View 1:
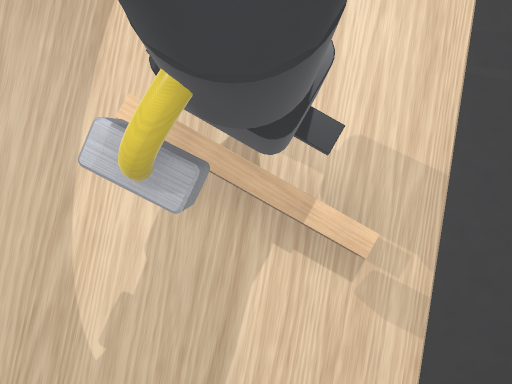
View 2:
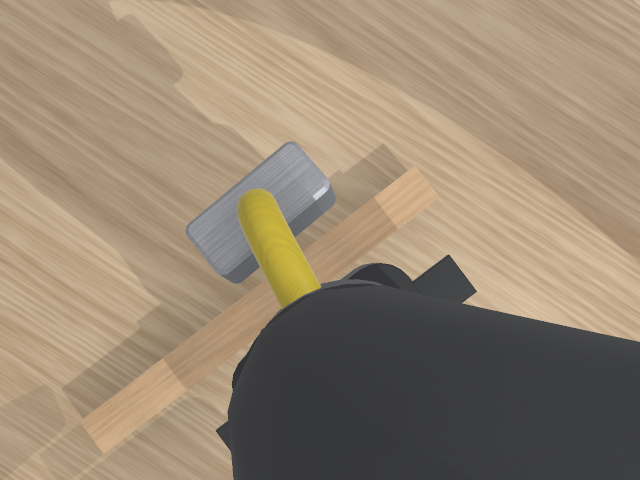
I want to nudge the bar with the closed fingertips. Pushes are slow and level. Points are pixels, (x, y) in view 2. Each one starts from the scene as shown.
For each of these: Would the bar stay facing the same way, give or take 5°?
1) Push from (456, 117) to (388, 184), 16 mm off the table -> Yes.
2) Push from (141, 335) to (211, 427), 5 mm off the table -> No.
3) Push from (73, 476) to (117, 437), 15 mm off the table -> Yes.
